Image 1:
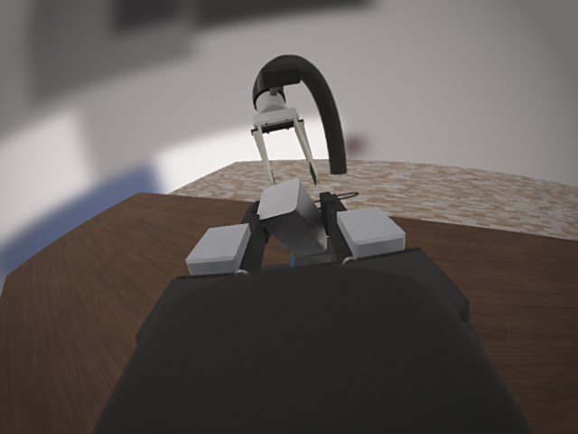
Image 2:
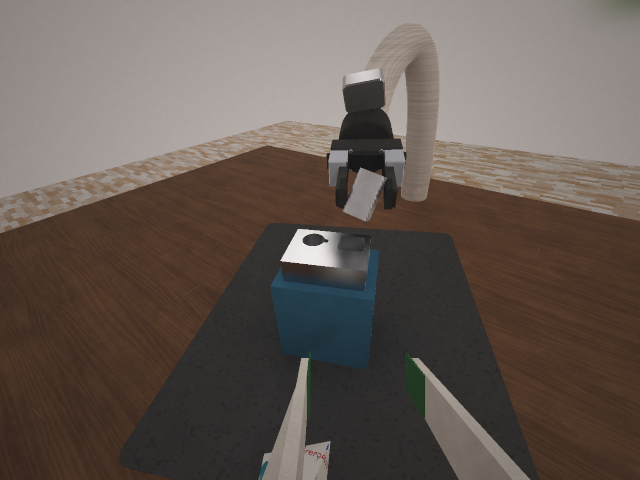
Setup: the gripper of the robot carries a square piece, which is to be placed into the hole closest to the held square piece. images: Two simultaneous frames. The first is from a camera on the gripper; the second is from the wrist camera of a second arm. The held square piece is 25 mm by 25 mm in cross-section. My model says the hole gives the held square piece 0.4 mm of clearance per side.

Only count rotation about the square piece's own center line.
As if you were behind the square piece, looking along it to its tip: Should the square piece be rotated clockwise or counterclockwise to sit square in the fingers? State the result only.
Counterclockwise

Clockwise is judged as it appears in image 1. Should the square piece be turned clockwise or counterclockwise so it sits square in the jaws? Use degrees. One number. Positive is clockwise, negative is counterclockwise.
-11
